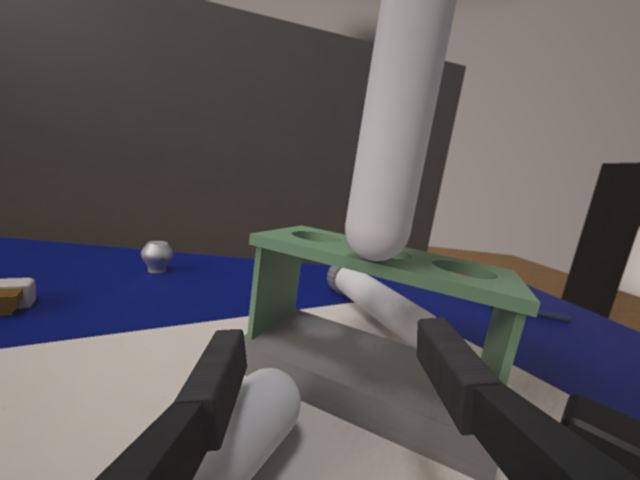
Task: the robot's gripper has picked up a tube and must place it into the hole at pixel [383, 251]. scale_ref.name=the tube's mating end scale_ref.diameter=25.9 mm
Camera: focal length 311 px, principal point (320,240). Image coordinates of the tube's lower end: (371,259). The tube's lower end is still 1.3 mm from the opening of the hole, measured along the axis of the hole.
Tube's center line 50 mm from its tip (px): (394,133)
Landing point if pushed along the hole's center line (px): (371,262)
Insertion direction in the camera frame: [-0.14, 0.97, 0.18]
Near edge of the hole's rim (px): (382,256)
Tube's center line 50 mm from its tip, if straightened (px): (394,133)
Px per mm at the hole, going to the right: 2.1
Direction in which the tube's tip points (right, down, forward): [-0.14, 0.97, 0.18]
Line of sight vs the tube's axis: 77°
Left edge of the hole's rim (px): (356,246)
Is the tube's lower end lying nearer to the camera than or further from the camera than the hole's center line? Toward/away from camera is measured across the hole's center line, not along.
Nearer
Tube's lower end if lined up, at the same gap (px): (384,248)
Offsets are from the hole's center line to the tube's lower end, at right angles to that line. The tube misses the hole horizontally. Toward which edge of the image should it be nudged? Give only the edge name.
right
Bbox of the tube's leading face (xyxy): [365, 257, 378, 260]
